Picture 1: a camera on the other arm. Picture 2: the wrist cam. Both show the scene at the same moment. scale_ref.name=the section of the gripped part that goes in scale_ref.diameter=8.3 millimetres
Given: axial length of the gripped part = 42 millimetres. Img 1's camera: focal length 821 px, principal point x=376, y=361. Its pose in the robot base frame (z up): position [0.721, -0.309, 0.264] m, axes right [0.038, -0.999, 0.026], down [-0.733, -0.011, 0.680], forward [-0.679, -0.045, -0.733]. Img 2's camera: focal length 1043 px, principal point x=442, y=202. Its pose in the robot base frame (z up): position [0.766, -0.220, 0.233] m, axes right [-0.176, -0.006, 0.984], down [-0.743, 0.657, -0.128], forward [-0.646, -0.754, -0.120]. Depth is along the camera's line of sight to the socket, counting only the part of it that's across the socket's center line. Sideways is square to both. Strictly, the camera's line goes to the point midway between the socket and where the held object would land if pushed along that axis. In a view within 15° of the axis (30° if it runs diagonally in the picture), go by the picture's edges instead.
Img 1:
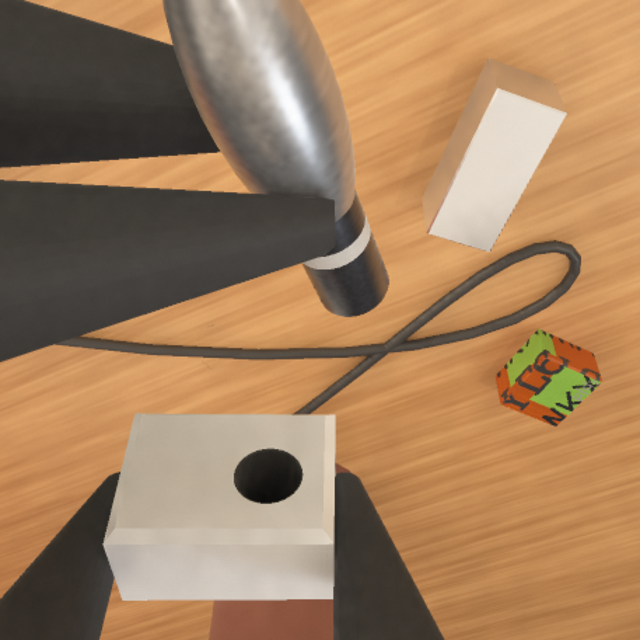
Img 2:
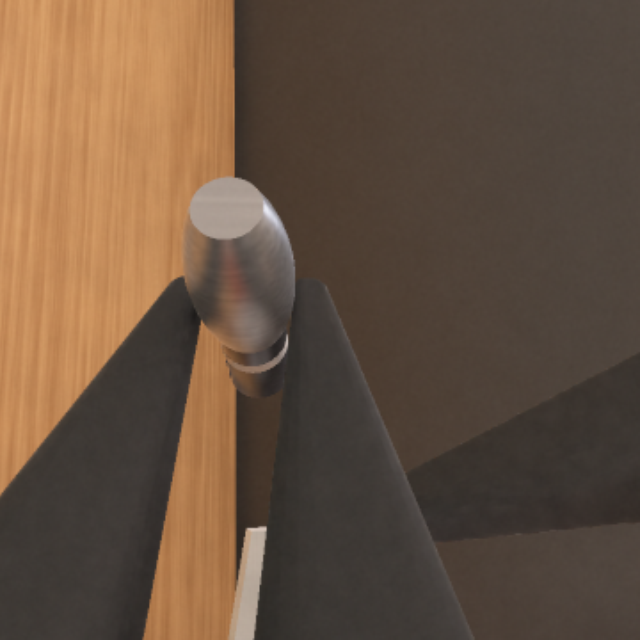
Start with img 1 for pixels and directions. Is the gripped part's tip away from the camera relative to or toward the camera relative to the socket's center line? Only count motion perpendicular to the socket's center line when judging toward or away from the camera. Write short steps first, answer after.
Img 1: leading end at x=355, y=288, socket at x=268, y=475
Img 2: leading end at x=261, y=369, socket at x=319, y=572
Let g be the gap along the axis, d the offset away from img 1's camera, and s the offset to the right in img 1
s ≈ 11.6 mm
In img 1 it looks 20.2 mm out along the axis: 0.61 g + 0.79 d - 0.06 s = 20.2
In img 2 it looks 3.6 mm across the axis (right is positive): -0.92 d + 0.39 s = 3.6
Solving: g = 33.0 mm, d = 1.0 mm
=> Away
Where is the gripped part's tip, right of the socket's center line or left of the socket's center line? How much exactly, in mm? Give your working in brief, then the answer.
Leading end at x=355, y=288, socket at x=268, y=475
Gap along the axis ≈ 32.8 mm
Pushed straight in, it lands at x=350, y=466
Its miss has a component of 82.2 px right
Scale that way ≈ 7.06 px/mm
Offset = 82.2 / 7.06 = 11.6 mm
=> Right, 11.6 mm
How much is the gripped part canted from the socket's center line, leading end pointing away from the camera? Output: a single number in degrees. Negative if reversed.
11
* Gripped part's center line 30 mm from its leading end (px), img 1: x=261, y=78
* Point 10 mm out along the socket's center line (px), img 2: x=303, y=536
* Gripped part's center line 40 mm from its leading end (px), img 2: x=228, y=216
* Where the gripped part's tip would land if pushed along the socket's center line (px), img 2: x=315, y=504
